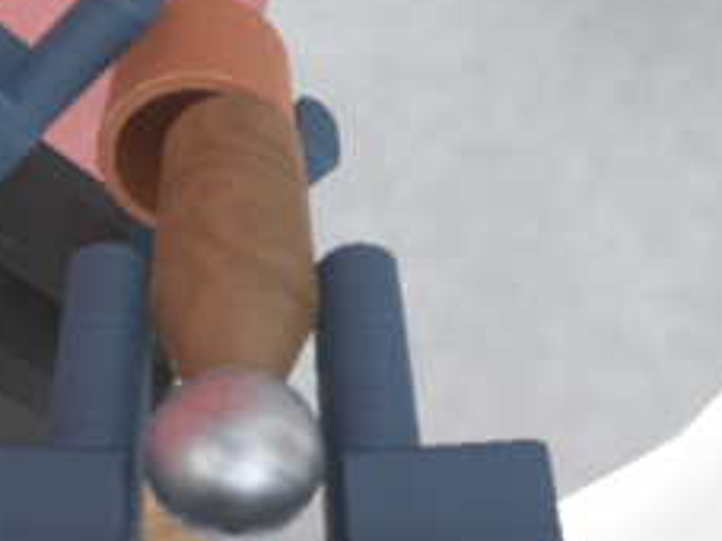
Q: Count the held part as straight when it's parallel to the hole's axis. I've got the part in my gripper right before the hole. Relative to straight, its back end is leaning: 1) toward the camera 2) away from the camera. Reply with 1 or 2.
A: 1
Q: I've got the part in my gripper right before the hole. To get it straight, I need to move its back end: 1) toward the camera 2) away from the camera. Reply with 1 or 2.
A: 2
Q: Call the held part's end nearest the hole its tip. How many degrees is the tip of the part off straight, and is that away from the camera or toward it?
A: 2°, away from the camera
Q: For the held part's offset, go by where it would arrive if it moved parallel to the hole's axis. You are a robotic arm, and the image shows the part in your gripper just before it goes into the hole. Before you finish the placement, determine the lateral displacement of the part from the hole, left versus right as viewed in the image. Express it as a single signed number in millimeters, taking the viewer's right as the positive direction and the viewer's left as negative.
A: +4.8 mm
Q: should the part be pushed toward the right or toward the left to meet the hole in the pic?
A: toward the left
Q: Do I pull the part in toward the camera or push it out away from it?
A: Push it out away from the camera, 2.5 mm.
